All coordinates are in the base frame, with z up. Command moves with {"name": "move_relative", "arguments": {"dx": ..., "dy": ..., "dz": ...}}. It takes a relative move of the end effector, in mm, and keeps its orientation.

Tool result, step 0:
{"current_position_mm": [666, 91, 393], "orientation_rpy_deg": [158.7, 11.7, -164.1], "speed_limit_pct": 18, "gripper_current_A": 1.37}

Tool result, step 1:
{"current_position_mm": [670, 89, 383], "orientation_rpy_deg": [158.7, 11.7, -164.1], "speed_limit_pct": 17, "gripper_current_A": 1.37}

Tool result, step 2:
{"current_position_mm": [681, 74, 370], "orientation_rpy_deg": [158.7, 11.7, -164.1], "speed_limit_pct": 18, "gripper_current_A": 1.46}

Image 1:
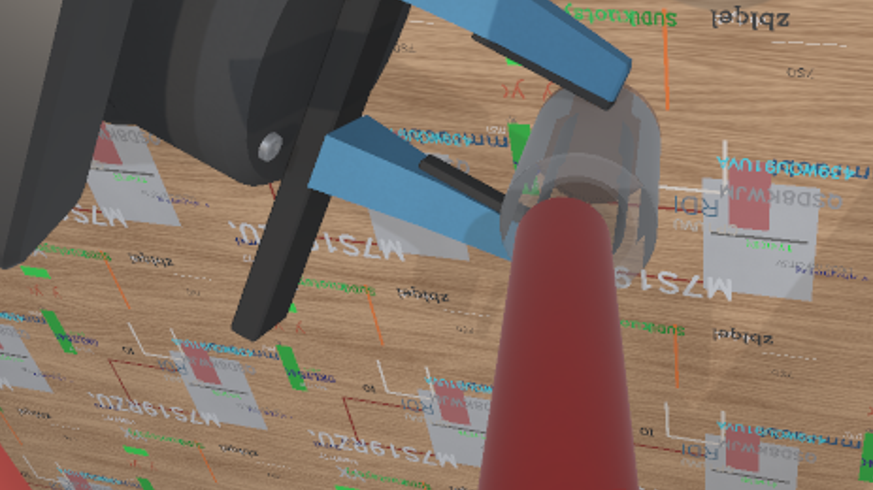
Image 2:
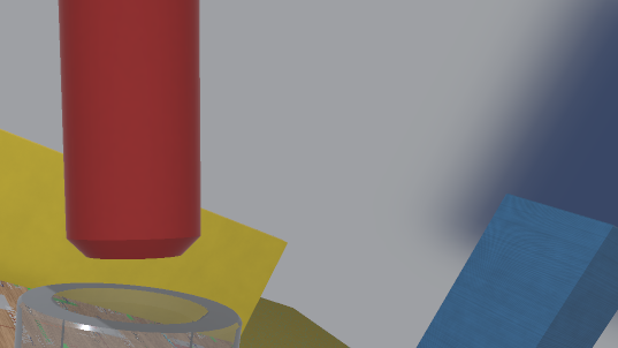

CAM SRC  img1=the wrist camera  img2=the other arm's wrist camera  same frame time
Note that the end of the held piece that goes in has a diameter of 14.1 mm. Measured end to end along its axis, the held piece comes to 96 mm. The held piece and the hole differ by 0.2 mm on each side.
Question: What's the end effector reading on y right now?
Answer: 74
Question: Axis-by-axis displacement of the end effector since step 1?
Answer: [11, -15, -13]
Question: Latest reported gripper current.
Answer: 1.46 A
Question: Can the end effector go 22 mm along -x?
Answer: {"name": "move_relative", "arguments": {"dx": -22, "dy": 0, "dz": 0}}
